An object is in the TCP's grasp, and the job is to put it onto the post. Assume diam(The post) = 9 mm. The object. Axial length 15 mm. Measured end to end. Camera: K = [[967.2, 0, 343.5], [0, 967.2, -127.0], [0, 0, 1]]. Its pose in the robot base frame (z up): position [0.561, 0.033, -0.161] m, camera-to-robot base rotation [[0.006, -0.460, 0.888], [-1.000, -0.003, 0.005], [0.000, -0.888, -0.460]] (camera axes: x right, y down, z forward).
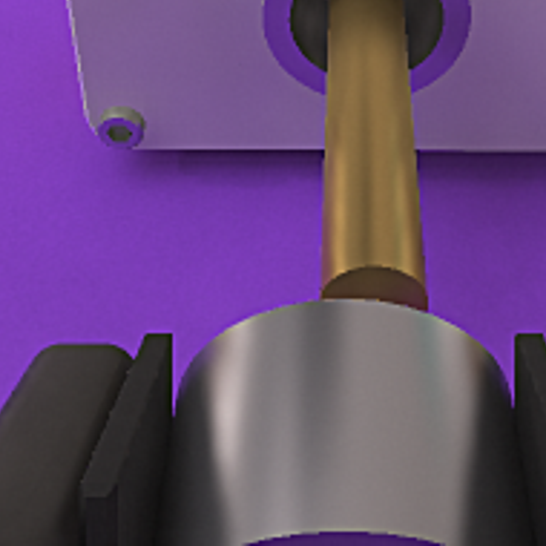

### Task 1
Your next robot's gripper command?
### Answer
It's lined up and straight, so slide it straight on.
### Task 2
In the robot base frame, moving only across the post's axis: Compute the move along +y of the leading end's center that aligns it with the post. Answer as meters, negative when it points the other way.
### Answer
-0.0024
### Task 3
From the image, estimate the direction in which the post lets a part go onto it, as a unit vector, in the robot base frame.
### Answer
[1.00, 0.00, 0.00]
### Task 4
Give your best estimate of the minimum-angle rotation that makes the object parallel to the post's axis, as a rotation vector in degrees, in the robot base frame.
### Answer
[0, 0, 0]
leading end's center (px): (344, 410)
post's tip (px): (373, 304)
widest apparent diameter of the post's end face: 109 px
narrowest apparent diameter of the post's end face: 74 px
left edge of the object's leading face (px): (177, 411)
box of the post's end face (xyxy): [319, 266, 428, 340]
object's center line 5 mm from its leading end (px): (344, 479)
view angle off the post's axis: 51°
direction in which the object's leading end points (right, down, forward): [0.00, -0.46, 0.89]
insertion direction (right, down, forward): [0.01, -0.46, 0.89]
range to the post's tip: 8.7 cm
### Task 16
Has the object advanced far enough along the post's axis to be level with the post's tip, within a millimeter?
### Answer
no
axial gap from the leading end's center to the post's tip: 0.0093 m
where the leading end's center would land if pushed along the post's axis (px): (344, 303)
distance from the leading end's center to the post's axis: 0.0024 m
